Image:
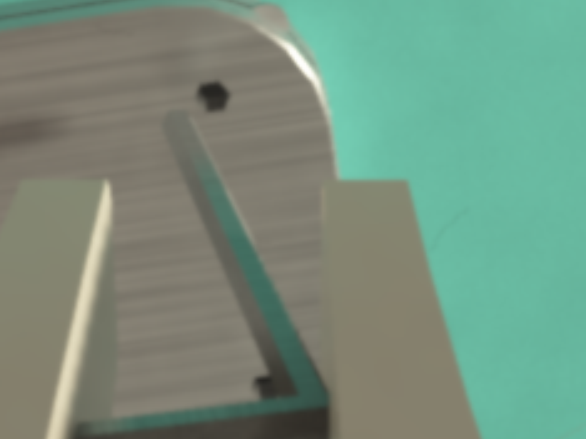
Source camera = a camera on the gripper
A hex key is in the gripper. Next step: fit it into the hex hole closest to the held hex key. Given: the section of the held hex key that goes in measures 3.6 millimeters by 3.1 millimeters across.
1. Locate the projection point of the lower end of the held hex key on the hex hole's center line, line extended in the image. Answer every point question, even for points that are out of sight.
(212, 124)
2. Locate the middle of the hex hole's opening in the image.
(212, 97)
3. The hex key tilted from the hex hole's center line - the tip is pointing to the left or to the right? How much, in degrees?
9 deg left
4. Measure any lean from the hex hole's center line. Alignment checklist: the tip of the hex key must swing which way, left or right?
right
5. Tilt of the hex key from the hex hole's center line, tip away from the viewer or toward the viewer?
away
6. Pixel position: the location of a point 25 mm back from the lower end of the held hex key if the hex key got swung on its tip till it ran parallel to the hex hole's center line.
(174, 247)
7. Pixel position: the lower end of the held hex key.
(177, 123)
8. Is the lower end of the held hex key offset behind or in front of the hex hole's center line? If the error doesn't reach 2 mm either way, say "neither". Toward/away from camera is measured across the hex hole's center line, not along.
neither
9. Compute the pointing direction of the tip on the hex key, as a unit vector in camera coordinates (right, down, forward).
[-0.21, -0.32, 0.92]
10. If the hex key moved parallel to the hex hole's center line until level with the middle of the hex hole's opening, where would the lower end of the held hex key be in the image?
(178, 95)
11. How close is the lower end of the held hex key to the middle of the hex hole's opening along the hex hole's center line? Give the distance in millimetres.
6.6 mm
